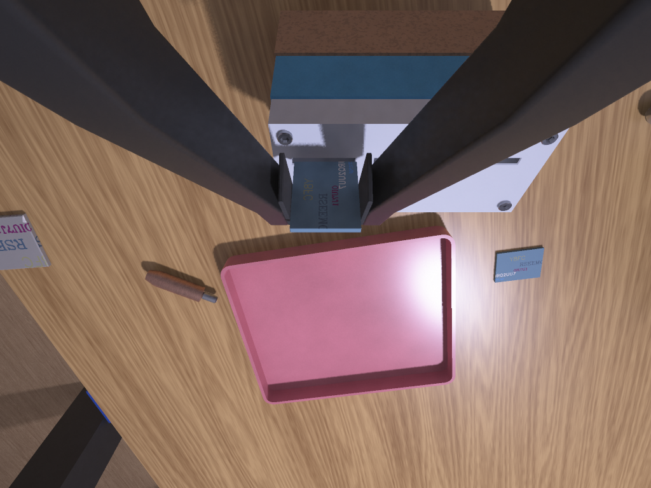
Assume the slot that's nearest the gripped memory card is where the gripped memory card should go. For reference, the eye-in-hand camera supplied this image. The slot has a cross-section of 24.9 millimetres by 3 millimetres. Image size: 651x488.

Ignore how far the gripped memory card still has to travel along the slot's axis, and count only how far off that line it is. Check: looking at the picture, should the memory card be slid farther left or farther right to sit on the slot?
Farther left
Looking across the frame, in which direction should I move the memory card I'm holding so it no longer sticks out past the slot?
To the left.
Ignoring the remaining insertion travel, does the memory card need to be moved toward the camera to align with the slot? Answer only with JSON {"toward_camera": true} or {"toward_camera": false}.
{"toward_camera": false}
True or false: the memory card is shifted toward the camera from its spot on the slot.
True
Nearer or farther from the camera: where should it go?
farther
